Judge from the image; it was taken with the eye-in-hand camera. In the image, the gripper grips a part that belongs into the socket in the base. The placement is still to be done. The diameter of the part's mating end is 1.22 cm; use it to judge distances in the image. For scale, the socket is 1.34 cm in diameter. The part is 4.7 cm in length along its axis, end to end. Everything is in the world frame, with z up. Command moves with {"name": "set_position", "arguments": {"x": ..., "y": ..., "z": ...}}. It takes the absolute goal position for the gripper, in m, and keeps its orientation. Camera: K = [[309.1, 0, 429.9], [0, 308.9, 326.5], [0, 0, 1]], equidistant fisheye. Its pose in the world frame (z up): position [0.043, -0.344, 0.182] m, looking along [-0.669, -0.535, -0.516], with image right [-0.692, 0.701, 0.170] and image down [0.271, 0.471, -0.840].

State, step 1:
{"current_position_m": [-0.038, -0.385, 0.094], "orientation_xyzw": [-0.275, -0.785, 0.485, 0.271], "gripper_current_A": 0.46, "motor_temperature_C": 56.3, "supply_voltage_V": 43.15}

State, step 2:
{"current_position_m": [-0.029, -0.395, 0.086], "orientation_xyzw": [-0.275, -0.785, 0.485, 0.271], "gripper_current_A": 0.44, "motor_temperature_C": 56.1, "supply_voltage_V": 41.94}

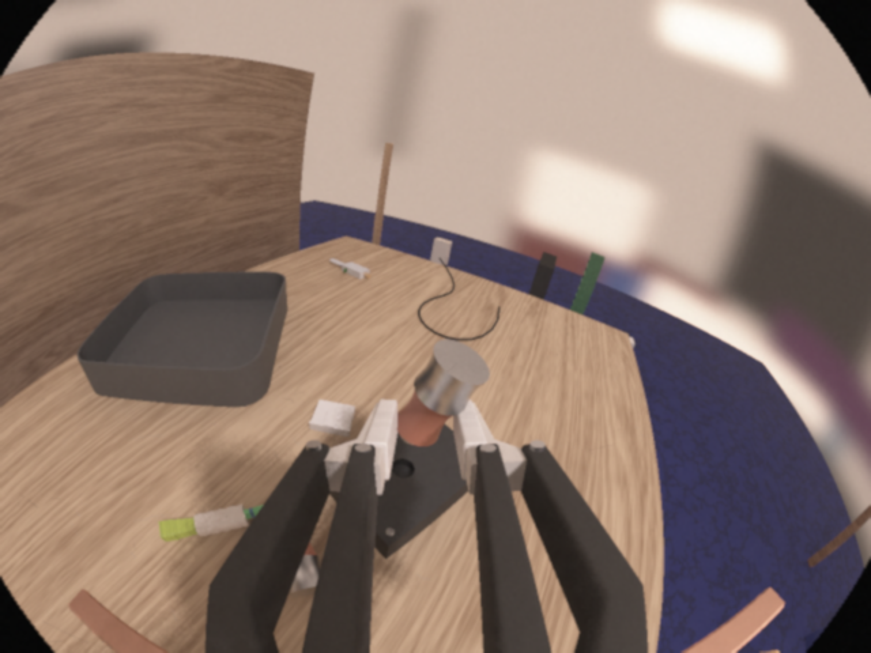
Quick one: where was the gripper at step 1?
[-0.038, -0.385, 0.094]
